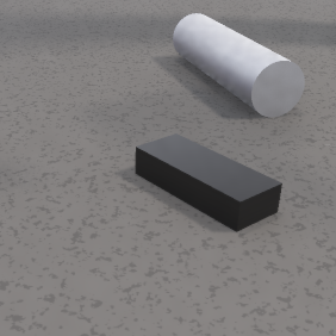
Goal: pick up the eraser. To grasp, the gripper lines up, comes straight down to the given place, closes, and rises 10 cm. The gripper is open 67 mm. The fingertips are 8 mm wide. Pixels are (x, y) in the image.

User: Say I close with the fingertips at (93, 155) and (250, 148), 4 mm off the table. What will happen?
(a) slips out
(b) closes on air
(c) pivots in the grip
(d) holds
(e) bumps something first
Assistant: a
